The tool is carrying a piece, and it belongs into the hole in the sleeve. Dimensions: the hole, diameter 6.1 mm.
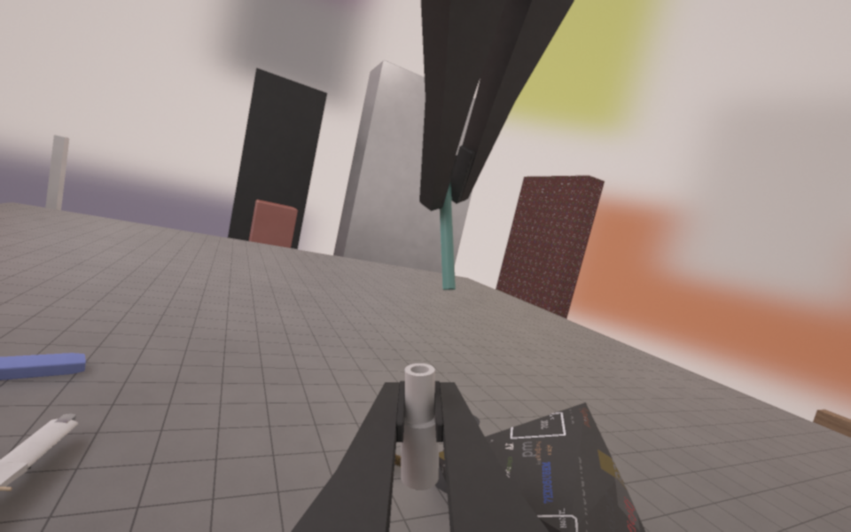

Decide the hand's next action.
Swing the piece's rear end 3 degrees to the right and 20 degrees toward the viewer, pivoting on its tip. Move the piece 10.1 mm to the left and 28.2 mm toward the viewer. Then guide it straight in.

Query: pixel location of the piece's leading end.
(449, 289)

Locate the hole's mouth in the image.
(419, 369)

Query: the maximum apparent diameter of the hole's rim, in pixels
19 px

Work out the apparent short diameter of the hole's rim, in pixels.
8 px

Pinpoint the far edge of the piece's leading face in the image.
(449, 290)

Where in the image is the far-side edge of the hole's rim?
(420, 365)

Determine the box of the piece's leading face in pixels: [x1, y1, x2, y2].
[442, 289, 455, 290]

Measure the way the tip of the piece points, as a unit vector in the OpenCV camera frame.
[0.03, 0.98, -0.18]

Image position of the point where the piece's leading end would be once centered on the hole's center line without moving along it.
(419, 309)

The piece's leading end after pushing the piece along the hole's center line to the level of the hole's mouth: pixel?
(448, 339)
